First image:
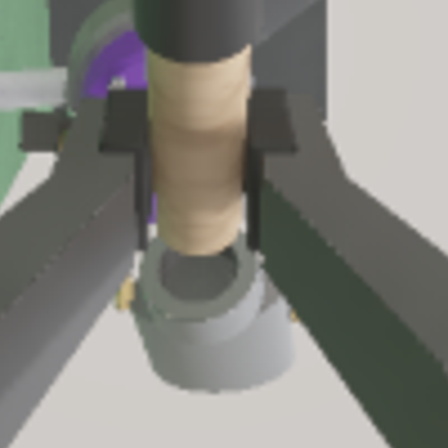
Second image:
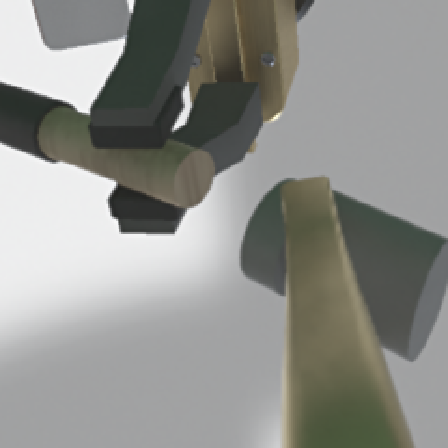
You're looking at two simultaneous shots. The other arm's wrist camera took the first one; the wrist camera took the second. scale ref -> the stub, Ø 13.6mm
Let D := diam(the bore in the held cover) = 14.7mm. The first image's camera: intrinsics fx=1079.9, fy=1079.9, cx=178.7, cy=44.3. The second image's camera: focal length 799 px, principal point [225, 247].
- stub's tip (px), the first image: [197, 217]
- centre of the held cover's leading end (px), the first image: [198, 266]
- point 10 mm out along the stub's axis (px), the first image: [198, 250]
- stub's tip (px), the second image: [194, 179]
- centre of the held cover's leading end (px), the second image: [271, 228]
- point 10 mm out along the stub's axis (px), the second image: [229, 191]
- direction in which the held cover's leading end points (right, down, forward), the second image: [-0.80, -0.40, 0.45]
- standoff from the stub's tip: 25.9 mm
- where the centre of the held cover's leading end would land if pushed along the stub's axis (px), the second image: [175, 193]
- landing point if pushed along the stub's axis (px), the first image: [197, 184]
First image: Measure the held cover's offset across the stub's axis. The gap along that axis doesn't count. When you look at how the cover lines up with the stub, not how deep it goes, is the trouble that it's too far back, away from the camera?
Yes
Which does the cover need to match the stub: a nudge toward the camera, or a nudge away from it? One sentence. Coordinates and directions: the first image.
It needs a nudge toward the camera.
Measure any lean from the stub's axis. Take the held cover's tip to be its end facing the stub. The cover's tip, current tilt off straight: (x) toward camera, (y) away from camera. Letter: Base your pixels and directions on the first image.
y
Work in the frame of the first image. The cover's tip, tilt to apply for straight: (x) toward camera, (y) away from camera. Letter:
x
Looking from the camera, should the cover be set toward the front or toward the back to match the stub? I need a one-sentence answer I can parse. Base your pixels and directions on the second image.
It should be set toward the back.
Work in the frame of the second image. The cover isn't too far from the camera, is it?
No, it isn't.
